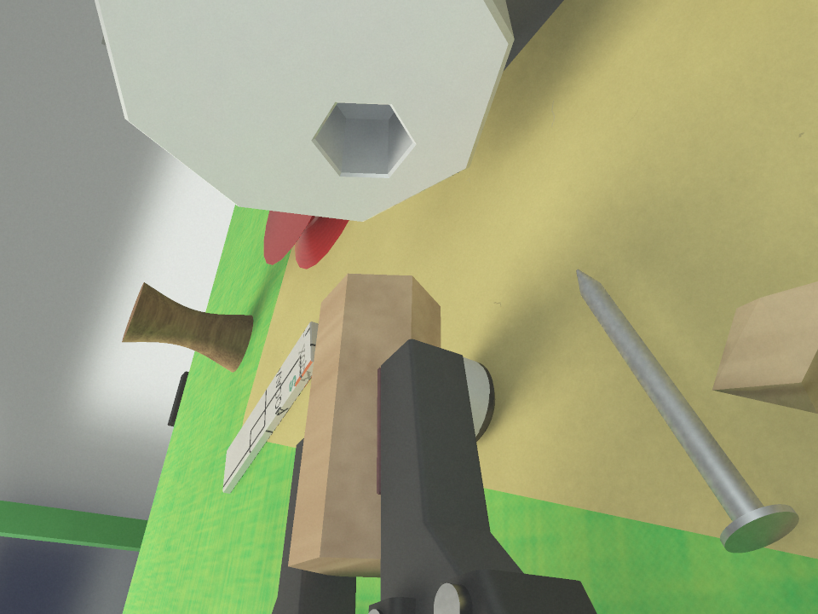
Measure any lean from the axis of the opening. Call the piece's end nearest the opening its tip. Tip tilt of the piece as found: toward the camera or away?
As found, the tip is tilted 4° toward the camera.
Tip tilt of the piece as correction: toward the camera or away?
As correction, the tip should be tilted 4° away from the camera.
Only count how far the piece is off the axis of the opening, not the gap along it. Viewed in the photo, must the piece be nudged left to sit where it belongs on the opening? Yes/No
Yes
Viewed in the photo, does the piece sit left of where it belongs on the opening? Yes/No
No
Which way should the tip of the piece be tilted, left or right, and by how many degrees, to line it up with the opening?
Left, 2 degrees
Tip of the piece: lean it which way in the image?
Left
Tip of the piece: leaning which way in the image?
Right
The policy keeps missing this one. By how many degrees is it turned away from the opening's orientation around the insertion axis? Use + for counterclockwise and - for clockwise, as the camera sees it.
2°
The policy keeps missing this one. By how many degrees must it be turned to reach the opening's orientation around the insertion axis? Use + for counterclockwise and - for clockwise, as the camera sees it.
-2°
